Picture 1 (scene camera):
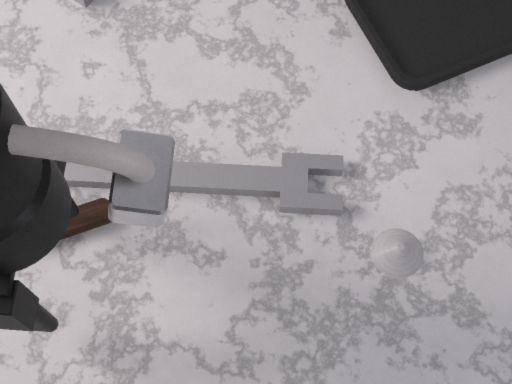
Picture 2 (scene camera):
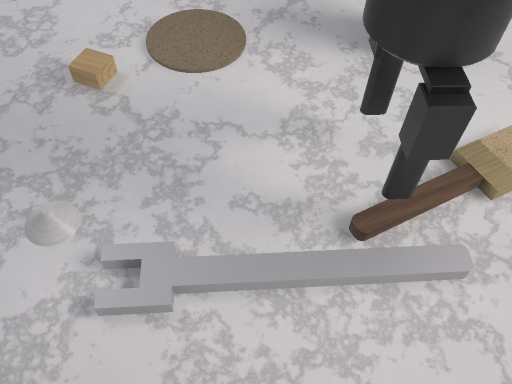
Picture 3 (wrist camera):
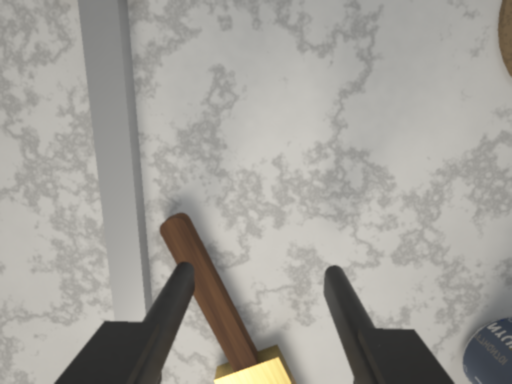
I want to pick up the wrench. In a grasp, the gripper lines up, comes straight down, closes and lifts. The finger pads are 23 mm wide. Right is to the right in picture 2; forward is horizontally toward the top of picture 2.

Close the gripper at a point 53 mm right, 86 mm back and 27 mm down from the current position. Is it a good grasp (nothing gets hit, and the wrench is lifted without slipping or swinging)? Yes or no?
No
